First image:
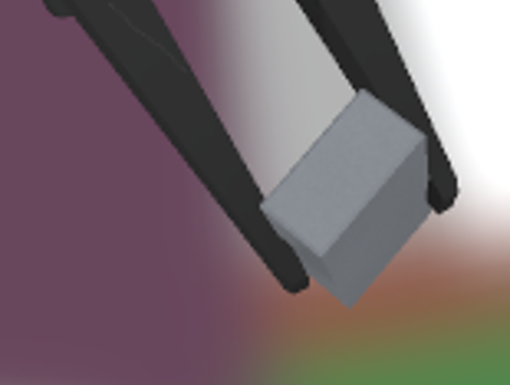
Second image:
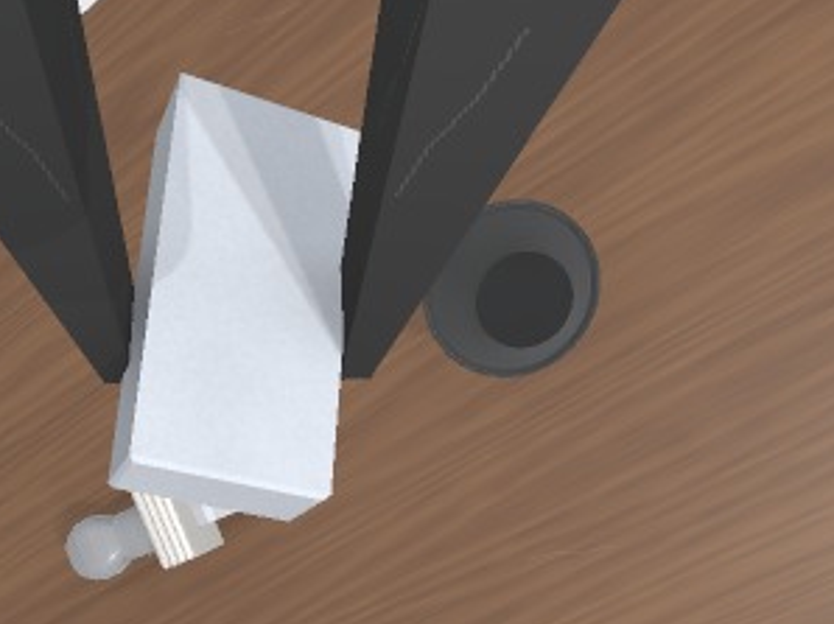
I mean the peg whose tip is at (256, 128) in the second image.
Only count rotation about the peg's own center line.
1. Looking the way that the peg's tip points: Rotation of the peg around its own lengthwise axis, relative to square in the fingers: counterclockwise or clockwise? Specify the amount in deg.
clockwise, 19°
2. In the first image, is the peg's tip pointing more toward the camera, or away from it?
toward
